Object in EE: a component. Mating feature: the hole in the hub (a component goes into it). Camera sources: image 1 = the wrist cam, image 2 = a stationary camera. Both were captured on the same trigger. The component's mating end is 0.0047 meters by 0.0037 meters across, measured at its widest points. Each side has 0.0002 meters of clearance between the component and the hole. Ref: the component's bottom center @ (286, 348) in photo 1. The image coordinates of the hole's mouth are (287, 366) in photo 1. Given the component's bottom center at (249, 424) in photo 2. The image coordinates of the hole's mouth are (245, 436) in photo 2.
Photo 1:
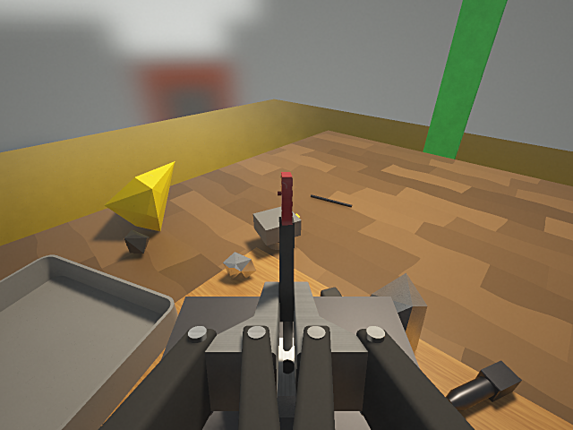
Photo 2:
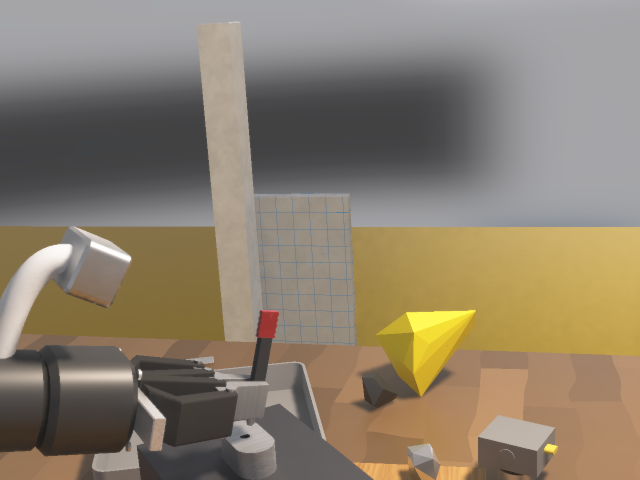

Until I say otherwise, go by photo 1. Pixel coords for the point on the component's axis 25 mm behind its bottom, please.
(286, 289)
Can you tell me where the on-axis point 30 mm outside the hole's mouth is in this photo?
(287, 313)
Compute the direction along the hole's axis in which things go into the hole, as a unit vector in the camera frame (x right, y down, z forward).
[0.00, 0.85, 0.53]
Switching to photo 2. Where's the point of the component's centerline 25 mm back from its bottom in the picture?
(257, 381)
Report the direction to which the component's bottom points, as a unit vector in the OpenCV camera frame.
[-0.17, 0.98, 0.12]
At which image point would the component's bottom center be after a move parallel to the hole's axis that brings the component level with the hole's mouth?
(250, 434)
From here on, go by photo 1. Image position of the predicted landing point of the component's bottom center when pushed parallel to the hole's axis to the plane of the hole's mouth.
(286, 357)
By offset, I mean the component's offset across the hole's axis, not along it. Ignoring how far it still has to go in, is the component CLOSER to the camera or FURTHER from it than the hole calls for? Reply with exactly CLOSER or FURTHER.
FURTHER
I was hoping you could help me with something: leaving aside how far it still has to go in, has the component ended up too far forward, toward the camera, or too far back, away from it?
back
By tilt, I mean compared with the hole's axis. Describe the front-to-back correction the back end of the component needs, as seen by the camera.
Leaning toward the camera
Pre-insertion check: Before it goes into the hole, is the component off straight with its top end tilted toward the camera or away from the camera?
Its top end is tilted 15° away from the camera.
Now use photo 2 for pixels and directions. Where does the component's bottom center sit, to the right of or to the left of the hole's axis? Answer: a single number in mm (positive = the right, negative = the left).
3.2
